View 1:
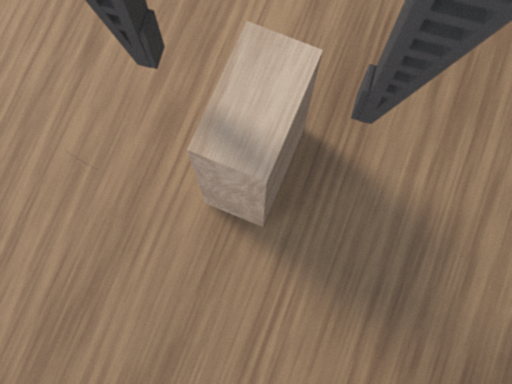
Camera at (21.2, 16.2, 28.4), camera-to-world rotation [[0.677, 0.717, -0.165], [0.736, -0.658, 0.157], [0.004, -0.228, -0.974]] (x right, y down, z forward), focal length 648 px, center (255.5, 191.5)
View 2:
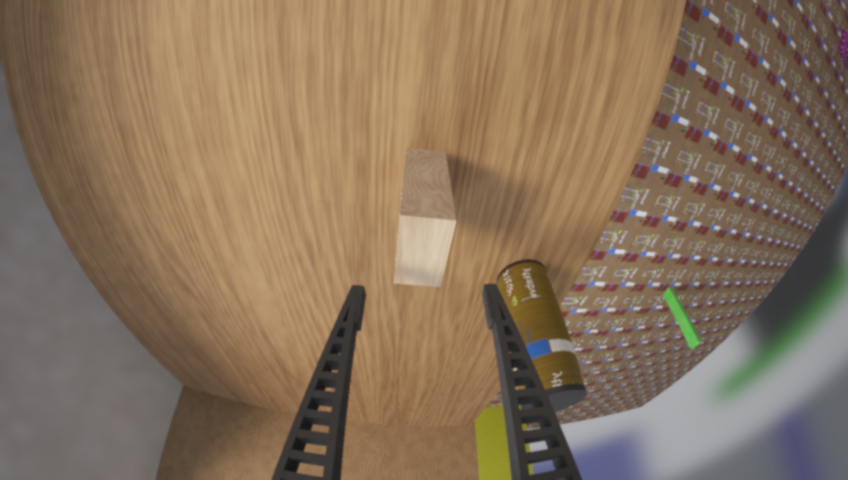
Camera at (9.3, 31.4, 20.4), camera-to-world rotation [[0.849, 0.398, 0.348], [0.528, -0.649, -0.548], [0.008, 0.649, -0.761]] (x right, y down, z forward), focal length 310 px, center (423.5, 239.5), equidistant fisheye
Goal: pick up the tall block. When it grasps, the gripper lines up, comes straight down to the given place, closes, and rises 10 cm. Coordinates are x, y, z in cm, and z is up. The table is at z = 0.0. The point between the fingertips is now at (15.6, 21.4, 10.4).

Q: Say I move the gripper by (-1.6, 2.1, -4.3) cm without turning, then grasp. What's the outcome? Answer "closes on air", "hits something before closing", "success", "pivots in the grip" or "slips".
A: success

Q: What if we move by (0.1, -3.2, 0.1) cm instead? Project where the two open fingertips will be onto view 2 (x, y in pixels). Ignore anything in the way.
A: (343, 322) and (447, 323)

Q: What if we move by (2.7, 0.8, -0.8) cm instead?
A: (419, 287) and (525, 284)

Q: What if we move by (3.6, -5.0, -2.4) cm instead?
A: (387, 320) and (471, 319)

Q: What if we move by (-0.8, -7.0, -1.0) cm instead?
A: (316, 329) and (402, 331)

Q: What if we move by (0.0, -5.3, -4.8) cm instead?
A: (344, 279) and (425, 279)

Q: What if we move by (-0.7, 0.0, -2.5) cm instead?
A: (359, 250) and (466, 249)

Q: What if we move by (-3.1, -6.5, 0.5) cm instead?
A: (280, 333) and (371, 338)

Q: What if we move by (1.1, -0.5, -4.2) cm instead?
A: (386, 249) and (481, 248)
